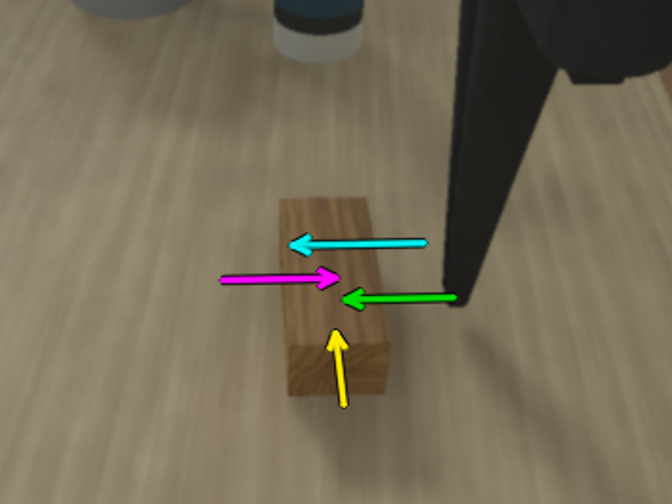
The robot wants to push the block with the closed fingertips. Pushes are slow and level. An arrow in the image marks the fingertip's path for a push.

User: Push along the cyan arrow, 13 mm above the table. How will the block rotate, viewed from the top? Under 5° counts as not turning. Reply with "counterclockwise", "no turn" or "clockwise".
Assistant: counterclockwise
